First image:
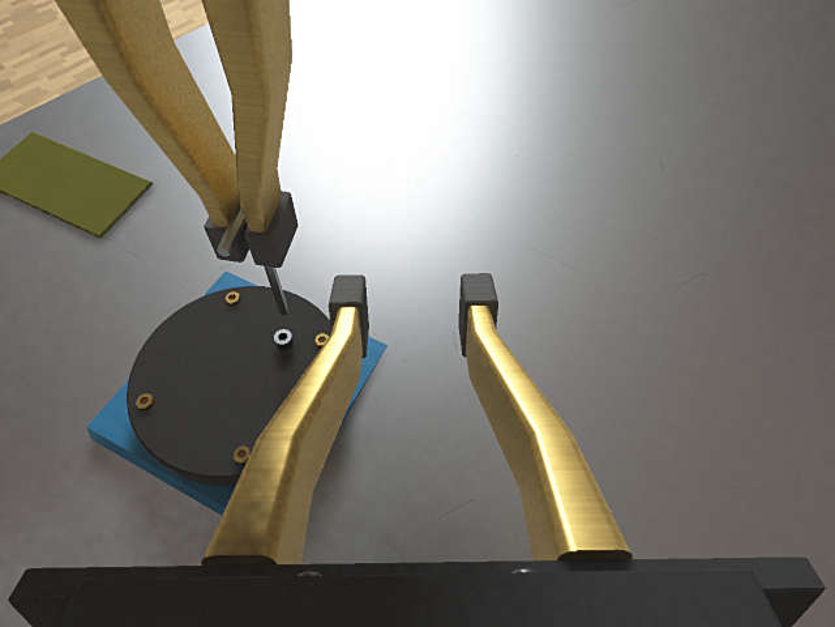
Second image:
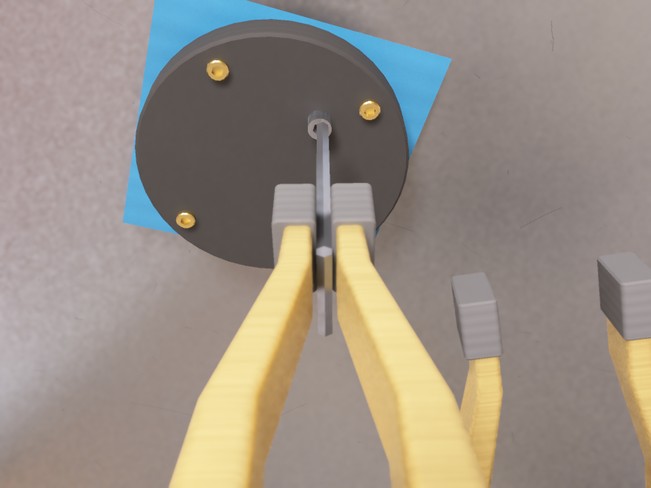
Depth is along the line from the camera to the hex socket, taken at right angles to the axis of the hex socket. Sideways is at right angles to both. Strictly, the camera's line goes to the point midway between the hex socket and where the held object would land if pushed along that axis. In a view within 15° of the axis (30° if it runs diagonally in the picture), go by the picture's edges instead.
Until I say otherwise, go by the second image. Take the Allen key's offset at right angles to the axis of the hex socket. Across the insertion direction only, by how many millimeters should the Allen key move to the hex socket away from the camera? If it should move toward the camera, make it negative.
+6.1 mm

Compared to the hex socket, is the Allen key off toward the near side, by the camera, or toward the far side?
Toward the near side, 6.1 mm.

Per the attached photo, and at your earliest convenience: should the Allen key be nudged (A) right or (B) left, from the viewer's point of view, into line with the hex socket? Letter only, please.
B

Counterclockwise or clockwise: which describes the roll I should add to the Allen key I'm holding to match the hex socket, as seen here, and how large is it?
Clockwise, 17°.

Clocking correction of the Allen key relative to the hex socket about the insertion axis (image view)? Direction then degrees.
CW 17 deg
